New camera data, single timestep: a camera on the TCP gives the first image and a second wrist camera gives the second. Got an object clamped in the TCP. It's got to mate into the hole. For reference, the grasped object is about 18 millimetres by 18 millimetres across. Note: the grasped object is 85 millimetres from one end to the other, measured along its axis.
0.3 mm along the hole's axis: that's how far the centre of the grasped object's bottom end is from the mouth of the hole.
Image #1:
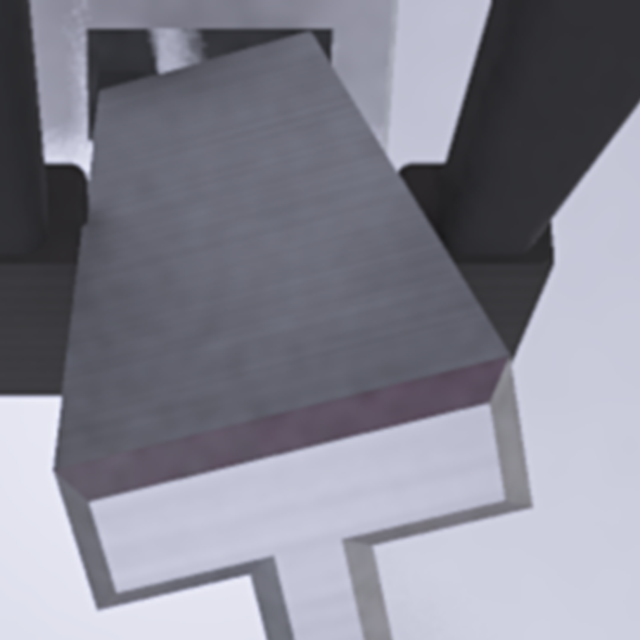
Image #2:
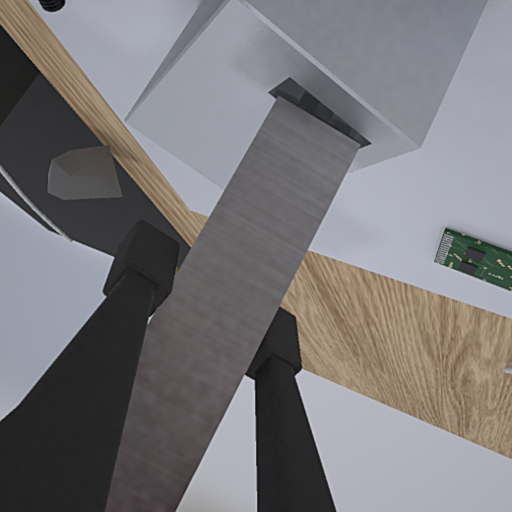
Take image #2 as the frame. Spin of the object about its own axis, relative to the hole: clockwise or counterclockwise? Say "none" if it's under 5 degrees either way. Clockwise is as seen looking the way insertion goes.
Counterclockwise
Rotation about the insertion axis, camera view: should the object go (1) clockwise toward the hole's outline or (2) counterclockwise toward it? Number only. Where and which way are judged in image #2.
1
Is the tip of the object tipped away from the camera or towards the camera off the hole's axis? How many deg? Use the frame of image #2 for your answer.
Towards, 1 degree
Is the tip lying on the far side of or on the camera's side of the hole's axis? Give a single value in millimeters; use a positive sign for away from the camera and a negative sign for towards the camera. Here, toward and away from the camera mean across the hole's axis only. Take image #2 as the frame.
1
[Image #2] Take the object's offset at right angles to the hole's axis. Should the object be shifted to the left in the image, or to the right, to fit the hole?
It should be shifted to the left.
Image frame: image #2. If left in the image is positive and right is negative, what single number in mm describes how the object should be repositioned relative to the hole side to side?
+1 mm
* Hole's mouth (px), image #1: (207, 156)
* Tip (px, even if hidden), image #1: (228, 166)
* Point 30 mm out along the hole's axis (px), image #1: (222, 240)
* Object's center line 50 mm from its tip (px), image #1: (267, 352)
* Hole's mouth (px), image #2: (304, 125)
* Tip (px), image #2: (309, 133)
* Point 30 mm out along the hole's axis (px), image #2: (236, 253)
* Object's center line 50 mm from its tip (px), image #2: (189, 355)
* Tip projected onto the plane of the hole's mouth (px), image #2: (309, 132)
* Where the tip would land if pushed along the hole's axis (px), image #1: (228, 165)
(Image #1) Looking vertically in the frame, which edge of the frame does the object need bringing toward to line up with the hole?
The top edge
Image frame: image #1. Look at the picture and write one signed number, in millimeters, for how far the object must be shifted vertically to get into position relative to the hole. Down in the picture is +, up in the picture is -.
-1 mm
